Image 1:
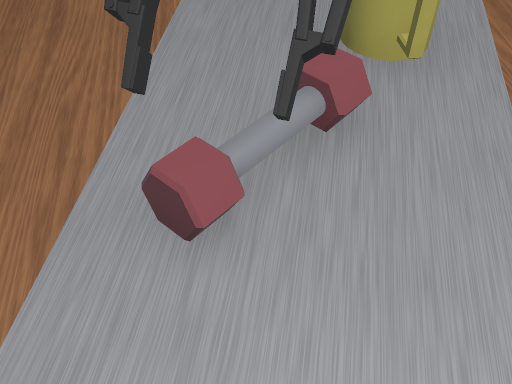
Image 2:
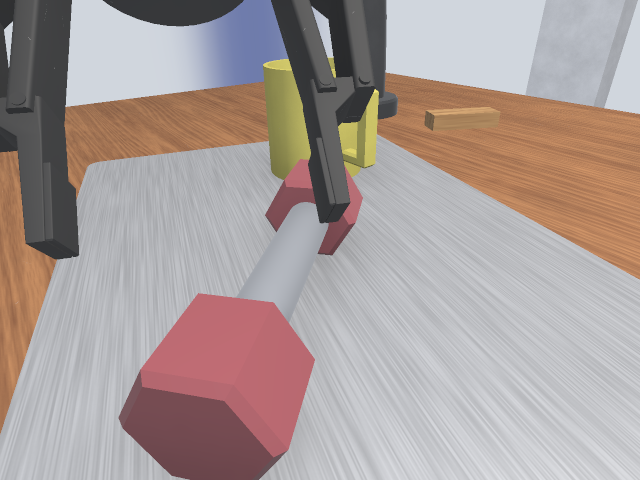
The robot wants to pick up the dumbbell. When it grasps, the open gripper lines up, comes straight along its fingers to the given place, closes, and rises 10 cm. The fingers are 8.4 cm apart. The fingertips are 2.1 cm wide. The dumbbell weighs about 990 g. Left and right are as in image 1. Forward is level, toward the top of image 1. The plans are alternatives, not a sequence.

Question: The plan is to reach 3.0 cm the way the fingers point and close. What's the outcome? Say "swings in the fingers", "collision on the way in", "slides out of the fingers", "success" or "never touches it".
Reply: slides out of the fingers

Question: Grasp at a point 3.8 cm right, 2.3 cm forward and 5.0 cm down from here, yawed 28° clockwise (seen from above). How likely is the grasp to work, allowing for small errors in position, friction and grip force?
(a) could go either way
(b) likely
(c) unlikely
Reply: b

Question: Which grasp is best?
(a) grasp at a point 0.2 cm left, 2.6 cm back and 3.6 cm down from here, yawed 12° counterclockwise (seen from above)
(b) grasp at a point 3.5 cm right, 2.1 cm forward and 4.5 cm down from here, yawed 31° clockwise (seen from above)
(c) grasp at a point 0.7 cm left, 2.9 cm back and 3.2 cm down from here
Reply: (b)

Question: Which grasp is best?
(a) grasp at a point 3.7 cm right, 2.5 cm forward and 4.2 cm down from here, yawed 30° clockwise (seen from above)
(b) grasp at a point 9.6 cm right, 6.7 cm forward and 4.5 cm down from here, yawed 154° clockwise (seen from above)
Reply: (a)
